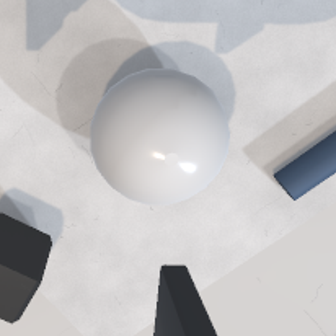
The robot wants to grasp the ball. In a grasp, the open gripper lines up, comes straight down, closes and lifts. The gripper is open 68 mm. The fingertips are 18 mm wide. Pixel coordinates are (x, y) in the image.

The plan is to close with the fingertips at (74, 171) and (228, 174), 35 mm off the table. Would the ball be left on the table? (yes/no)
no
